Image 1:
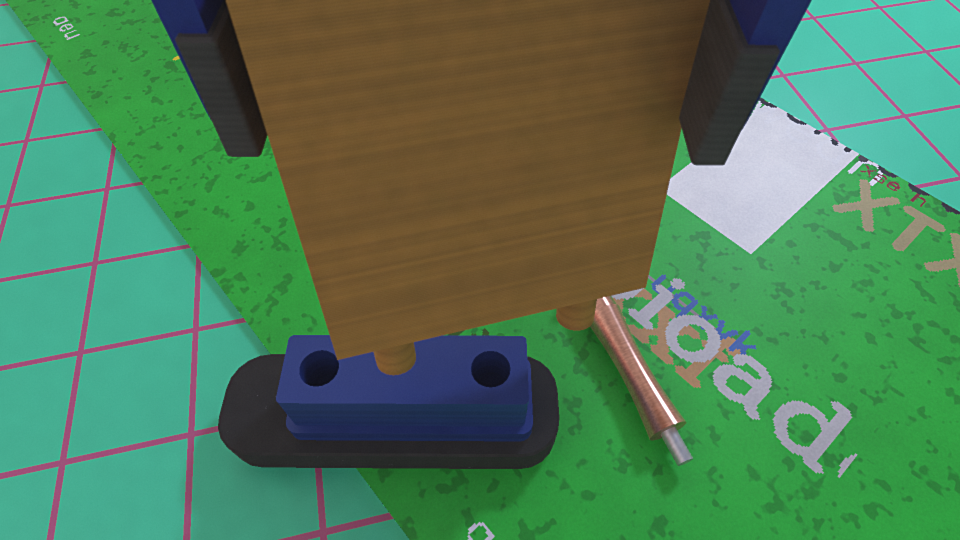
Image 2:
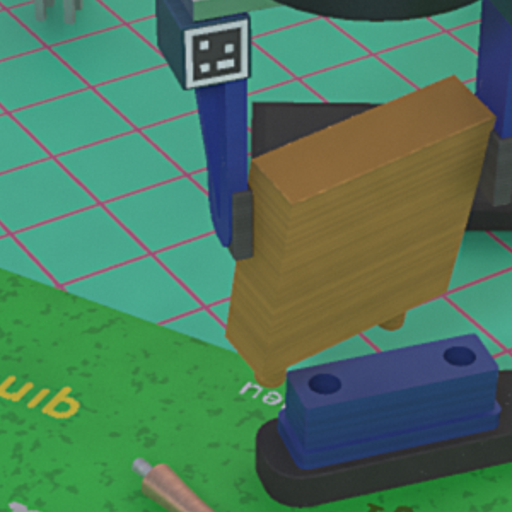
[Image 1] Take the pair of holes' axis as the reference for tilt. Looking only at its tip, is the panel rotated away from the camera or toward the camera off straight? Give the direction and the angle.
Toward the camera, 13°

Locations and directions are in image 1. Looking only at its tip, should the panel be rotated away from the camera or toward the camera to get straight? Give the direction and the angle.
Away from the camera, 13°

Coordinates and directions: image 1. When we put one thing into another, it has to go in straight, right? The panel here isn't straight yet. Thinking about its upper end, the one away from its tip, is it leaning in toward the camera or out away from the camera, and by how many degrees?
Out away from the camera, 13 degrees.

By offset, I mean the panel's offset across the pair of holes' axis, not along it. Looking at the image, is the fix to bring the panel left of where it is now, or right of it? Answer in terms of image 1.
The fix is to bring it left.

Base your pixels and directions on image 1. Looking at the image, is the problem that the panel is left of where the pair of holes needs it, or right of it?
It's right of it.

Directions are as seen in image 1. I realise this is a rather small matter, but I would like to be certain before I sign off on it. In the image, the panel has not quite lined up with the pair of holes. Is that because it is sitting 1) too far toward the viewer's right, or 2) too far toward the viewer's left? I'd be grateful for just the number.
1

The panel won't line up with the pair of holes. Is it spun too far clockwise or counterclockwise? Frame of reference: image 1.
It's spun 17° too far counterclockwise.

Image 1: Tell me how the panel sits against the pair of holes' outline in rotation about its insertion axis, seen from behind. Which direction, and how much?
Counterclockwise, 17 degrees

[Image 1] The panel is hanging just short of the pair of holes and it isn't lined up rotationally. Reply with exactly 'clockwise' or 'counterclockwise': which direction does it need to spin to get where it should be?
clockwise

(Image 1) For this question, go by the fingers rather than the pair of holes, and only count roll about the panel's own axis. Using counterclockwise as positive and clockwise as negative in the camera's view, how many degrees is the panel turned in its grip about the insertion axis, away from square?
+16°
